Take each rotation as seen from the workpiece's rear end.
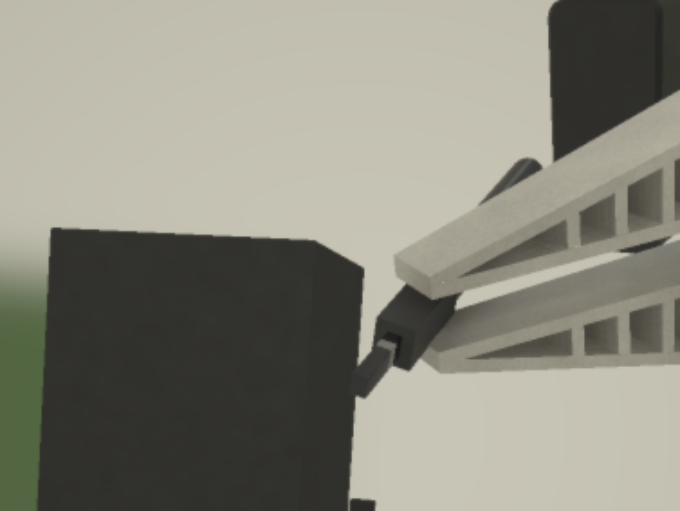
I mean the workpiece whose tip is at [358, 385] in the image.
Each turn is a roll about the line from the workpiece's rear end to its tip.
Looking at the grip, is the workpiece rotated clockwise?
no
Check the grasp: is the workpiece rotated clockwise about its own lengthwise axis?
no
